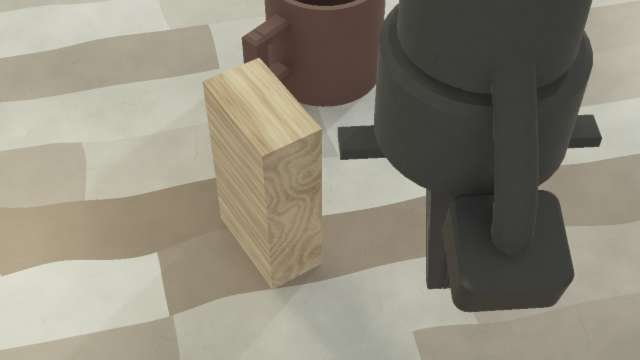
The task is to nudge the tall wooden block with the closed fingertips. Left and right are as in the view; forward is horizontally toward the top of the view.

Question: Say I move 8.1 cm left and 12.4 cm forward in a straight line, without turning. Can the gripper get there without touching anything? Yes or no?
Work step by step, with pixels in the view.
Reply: Path of the gripper's tip: (441, 285) to (281, 104)
Height above the table: 3.3 cm to 3.3 cm
Nothing is in the way.
Answer: Yes
